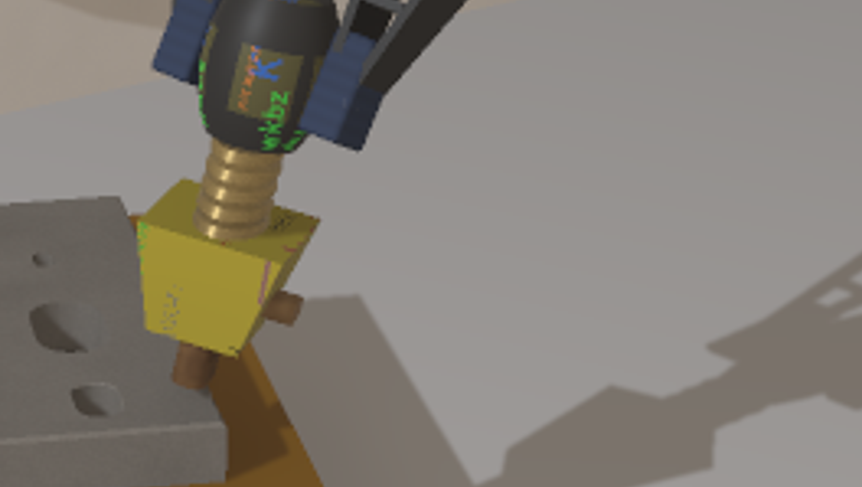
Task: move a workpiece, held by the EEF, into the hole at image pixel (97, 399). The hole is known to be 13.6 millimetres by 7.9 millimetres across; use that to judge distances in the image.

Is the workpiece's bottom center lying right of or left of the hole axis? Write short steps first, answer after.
Bottom at (192,377), hole at (97,399)
Gap along the axis ≈ 3.3 mm
Pushed straight in, it lands at (192,395)
Its miss has a component of 95.2 px right
Scale that way ≈ 5.81 px/mm
Offset = 95.2 / 5.81 = 16.4 mm
Final answer: right
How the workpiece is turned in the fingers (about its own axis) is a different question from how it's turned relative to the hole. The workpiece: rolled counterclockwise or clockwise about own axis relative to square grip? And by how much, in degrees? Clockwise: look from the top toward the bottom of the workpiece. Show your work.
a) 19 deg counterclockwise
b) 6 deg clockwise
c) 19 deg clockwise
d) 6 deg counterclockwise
Across its bottom, its midline runs from (176,372) to (208,382)
Square in the fingers, that would run from (178,371) to (206,384)
So it's rolled about 19° counterclockwise
Final answer: a
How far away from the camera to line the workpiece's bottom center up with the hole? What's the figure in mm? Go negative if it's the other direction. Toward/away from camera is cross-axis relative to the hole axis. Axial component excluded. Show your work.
Bottom at (192,377), hole at (97,399)
Gap along the axis ≈ 3.3 mm
Pushed straight in, it lands at (192,395)
Its miss has a component of 3.7 px away from the camera
Scale that way ≈ 2.45 px/mm
Offset = 3.7 / 2.45 = 1.5 mm
Final answer: -1.5
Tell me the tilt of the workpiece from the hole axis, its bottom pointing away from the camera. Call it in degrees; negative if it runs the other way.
-3
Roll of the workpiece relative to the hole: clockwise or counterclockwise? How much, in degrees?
26 deg clockwise
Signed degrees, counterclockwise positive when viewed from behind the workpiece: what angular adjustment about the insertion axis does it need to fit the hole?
+26
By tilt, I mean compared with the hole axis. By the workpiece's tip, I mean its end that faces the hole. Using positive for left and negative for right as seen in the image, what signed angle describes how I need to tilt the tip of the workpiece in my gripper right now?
-13°
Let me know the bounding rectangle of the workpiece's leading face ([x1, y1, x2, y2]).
[172, 365, 213, 389]
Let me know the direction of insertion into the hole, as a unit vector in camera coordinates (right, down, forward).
[0.03, 0.90, 0.44]
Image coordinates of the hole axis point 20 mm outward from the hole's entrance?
(96,292)
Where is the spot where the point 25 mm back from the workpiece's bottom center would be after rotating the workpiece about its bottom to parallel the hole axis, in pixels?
(193,242)
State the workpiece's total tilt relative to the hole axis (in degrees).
13
